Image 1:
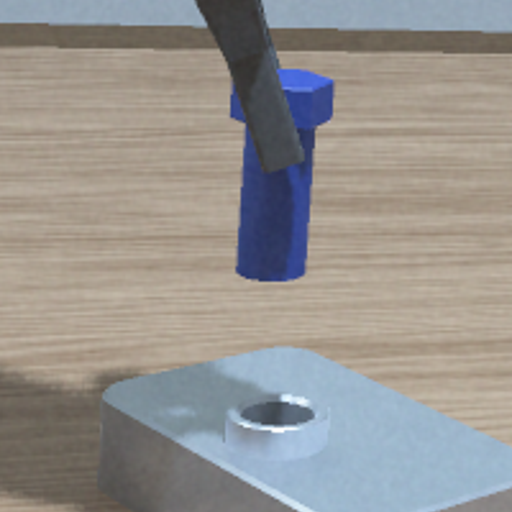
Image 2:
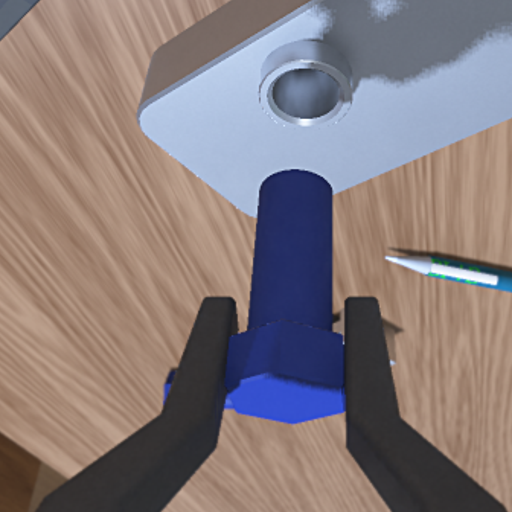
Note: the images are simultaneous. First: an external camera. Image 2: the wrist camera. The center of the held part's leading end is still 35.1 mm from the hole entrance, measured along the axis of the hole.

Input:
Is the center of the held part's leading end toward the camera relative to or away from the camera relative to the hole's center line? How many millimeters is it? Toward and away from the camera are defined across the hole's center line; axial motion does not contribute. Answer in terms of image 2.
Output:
toward, 3.9 mm
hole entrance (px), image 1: [278, 410]
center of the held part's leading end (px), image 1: [270, 271]
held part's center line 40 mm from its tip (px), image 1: [281, 107]
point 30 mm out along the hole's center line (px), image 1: [286, 290]
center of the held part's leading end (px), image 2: [296, 193]
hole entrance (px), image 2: [305, 98]
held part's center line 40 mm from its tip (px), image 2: [288, 363]
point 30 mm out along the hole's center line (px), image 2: [302, 187]
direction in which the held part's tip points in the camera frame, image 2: [0.03, -0.78, 0.63]
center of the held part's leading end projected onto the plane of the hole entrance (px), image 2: [300, 86]
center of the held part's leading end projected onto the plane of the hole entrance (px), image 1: [261, 411]
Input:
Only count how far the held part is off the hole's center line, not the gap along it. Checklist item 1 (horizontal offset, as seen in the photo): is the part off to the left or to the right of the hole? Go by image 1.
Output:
Left
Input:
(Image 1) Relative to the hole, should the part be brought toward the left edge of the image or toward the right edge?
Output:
It should be brought toward the right edge.
